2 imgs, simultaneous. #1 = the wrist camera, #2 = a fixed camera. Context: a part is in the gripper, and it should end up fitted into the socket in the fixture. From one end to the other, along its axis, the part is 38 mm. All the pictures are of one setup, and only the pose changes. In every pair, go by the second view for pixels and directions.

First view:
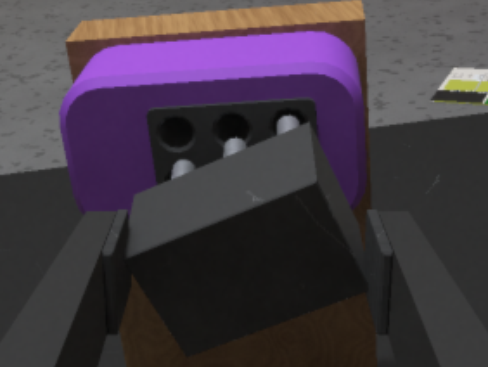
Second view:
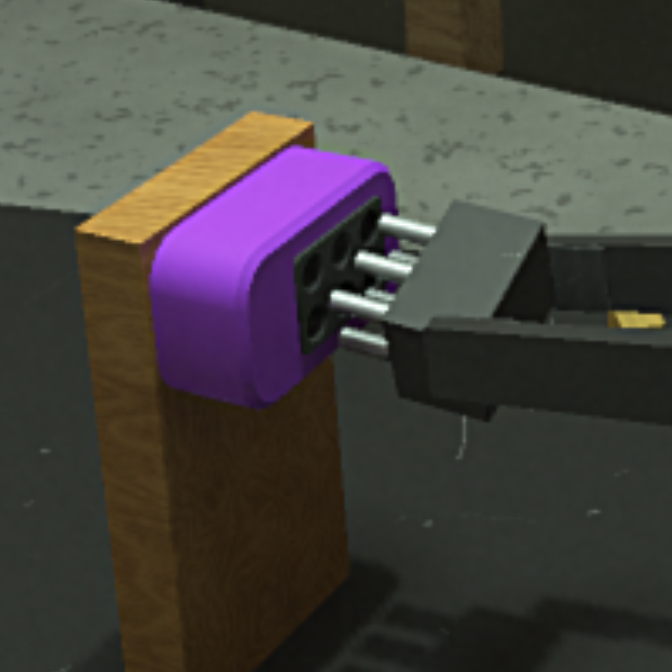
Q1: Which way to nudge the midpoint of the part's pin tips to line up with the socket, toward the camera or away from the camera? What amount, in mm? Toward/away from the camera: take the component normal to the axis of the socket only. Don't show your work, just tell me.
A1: toward, 3.4 mm
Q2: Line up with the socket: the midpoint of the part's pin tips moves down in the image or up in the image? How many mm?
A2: up, 0.4 mm
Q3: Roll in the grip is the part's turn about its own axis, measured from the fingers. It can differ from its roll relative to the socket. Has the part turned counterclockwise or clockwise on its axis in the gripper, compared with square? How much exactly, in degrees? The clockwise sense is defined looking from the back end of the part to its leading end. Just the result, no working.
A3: counterclockwise, 25.1°
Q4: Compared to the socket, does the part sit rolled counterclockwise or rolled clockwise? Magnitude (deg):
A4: counterclockwise, 19.7°
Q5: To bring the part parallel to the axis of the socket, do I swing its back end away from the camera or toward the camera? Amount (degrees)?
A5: toward, 5.1°
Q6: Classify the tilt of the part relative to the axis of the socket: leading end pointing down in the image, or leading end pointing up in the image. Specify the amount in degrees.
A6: up, 2.5°
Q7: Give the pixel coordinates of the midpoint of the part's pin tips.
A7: x=363, y=280
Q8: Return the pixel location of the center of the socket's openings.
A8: x=343, y=274
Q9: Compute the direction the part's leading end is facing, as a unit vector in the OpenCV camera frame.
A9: [-0.89, -0.16, 0.43]
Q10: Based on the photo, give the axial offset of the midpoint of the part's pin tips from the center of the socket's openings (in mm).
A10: 3.4 mm

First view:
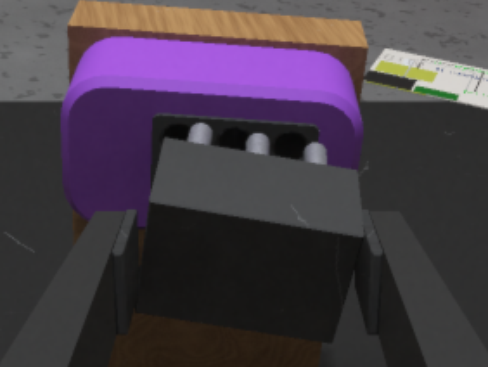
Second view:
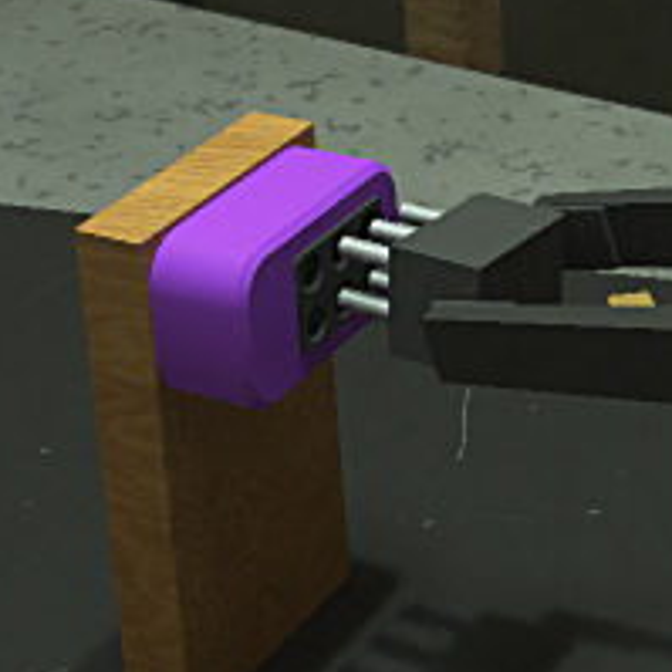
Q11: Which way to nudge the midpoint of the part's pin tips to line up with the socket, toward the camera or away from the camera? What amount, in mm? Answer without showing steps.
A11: toward, 1.5 mm
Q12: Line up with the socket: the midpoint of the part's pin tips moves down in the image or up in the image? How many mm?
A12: down, 5.6 mm
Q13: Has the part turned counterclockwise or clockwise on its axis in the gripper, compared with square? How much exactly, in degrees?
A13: clockwise, 9.7°
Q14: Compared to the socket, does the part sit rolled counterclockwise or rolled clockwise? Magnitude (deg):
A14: clockwise, 5.2°
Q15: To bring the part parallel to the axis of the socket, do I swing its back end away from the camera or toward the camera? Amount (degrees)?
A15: away, 1.1°
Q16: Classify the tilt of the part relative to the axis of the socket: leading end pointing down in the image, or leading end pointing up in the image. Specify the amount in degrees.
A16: up, 2.8°
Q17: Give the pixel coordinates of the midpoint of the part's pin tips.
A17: x=374, y=254
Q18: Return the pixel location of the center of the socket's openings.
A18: x=343, y=274
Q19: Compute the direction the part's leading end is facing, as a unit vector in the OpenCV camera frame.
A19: [-0.84, -0.14, 0.53]
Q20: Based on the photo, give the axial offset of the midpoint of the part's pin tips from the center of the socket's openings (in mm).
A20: 5.8 mm
